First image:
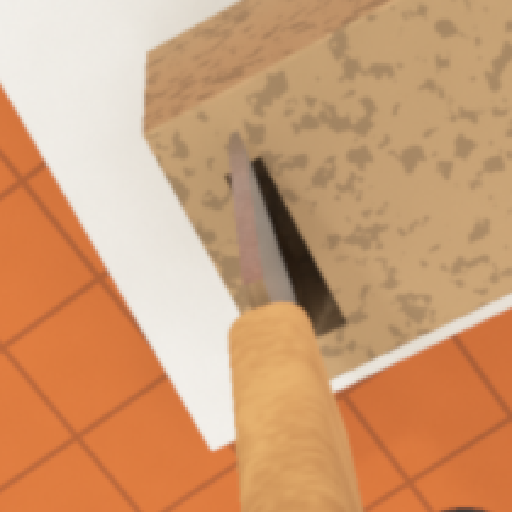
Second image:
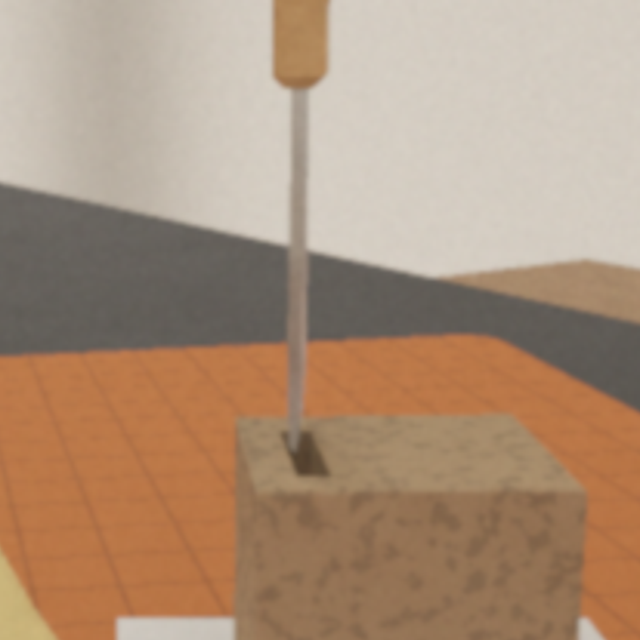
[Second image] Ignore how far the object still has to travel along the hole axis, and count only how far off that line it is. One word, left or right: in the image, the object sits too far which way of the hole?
left
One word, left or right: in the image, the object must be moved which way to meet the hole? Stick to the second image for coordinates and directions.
right
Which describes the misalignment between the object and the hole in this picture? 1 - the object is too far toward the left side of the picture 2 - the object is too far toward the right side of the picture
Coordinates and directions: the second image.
1
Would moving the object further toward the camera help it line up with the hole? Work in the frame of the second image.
Yes
